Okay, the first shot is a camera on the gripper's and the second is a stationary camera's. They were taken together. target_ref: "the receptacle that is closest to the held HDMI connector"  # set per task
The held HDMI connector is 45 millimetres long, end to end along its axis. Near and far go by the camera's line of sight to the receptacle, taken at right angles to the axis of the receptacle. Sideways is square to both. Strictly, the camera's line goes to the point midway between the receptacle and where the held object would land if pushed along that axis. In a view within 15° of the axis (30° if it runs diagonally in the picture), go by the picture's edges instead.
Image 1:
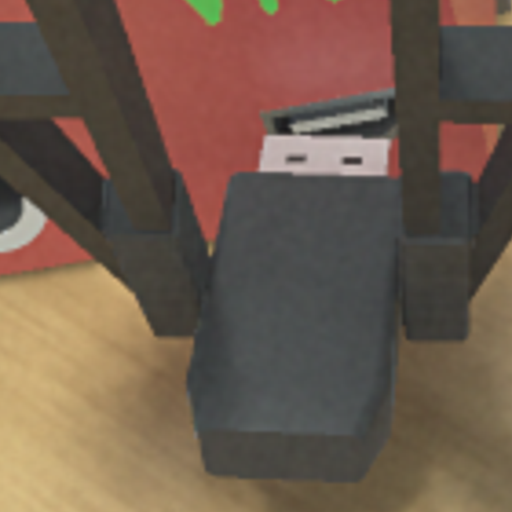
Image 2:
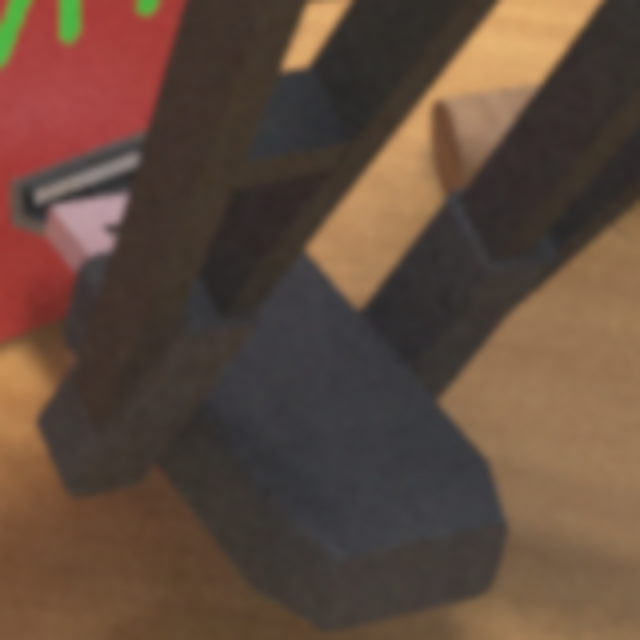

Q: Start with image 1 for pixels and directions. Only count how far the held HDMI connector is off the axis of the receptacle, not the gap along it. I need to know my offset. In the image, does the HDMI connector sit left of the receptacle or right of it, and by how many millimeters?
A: Left of it, 1 mm
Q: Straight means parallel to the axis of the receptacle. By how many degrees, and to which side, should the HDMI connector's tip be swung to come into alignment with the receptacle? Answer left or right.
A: 2 degrees, left
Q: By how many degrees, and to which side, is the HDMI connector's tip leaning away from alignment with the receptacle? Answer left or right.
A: 2 degrees, right
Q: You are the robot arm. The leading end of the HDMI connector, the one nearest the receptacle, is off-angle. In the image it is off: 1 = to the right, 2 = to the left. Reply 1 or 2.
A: 1
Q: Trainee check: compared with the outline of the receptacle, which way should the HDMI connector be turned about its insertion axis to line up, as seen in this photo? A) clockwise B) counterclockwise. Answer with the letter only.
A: B
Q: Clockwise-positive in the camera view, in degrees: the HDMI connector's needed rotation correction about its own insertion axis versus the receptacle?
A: -13°
